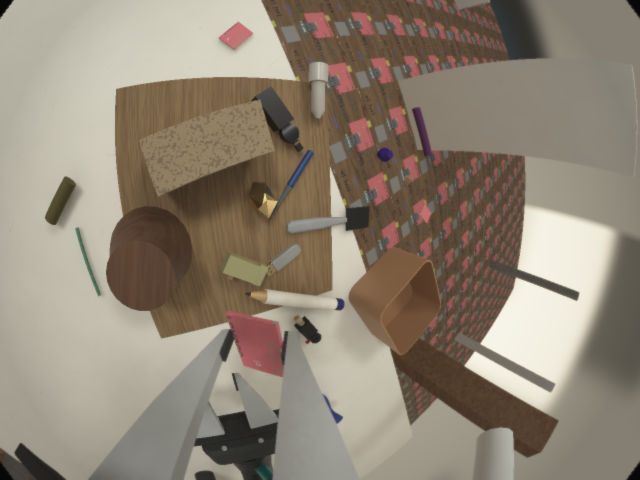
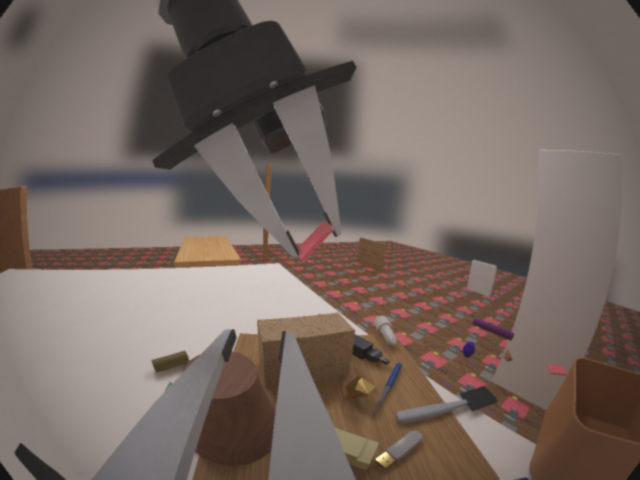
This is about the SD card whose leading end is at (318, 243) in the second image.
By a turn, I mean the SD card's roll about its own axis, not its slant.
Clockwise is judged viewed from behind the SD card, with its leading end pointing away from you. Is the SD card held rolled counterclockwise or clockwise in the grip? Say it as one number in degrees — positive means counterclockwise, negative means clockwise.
-20

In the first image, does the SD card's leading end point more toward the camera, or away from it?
away

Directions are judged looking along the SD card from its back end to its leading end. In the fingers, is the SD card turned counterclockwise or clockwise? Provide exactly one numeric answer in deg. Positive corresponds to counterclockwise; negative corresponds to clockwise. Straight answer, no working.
-20

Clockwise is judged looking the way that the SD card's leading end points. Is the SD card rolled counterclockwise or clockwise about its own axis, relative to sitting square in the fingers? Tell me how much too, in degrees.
clockwise, 20 deg
